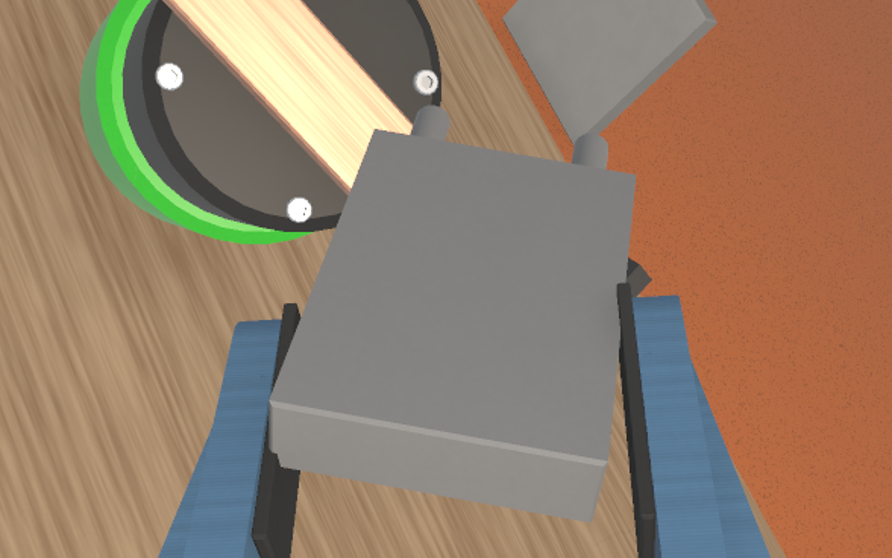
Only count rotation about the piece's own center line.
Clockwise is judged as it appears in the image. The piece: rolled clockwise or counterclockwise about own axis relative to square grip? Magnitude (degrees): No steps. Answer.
Clockwise, 11.2°
